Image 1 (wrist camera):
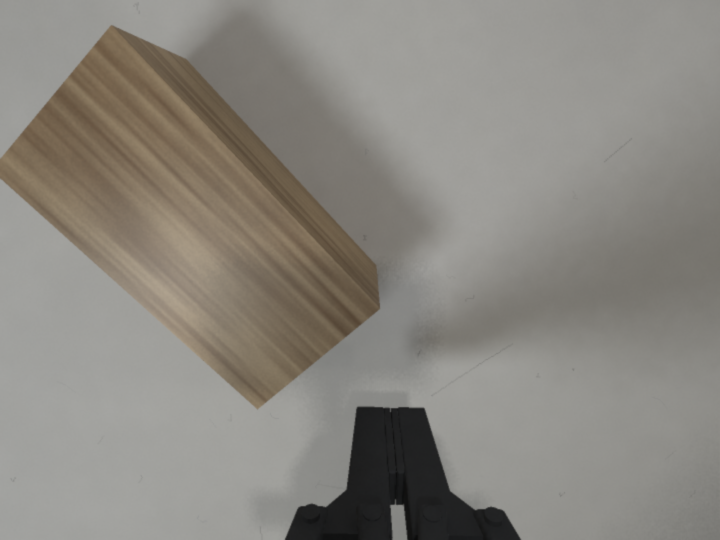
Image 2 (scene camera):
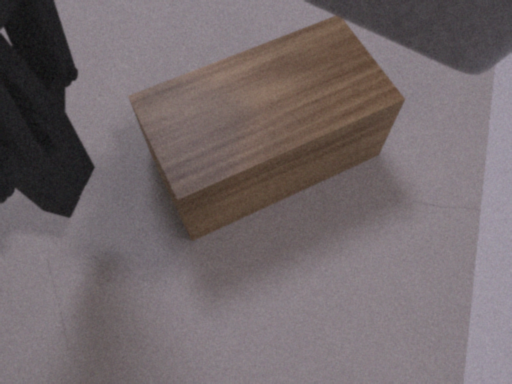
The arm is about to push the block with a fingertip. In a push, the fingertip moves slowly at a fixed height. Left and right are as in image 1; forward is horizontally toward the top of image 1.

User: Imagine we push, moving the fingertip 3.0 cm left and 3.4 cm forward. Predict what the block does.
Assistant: It slides along with almost no turn.
